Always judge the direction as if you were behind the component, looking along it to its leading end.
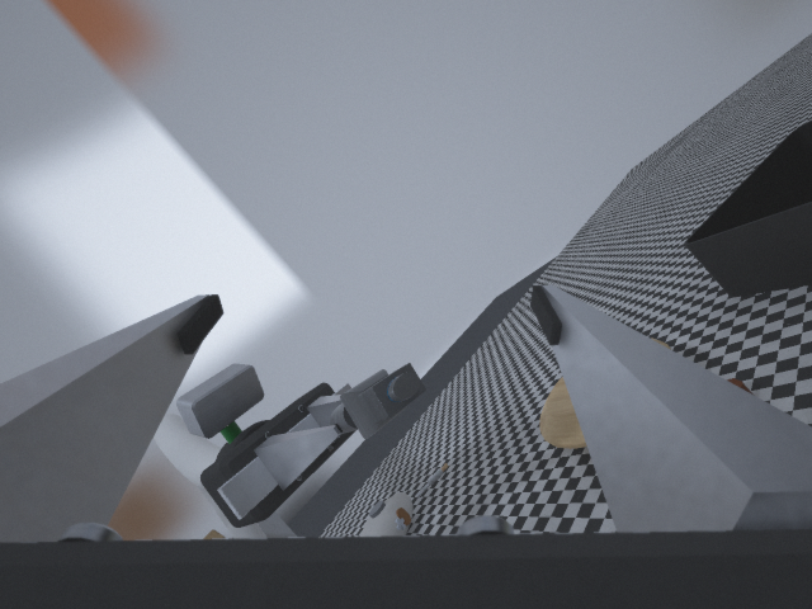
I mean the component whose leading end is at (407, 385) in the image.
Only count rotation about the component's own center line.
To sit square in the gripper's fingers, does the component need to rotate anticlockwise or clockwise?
clockwise
